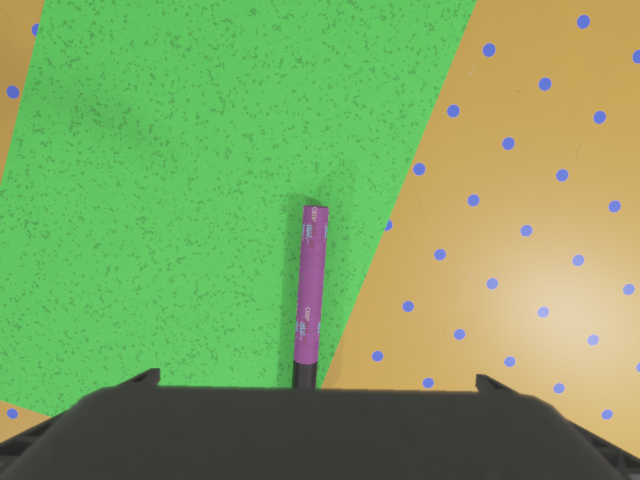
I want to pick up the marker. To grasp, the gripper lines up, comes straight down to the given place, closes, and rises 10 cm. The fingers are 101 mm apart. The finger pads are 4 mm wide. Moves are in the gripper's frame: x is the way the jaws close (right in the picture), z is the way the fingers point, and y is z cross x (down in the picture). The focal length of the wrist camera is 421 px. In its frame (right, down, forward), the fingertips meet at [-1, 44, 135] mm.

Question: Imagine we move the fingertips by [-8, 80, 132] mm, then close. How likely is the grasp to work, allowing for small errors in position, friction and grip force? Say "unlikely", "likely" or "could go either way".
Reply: likely
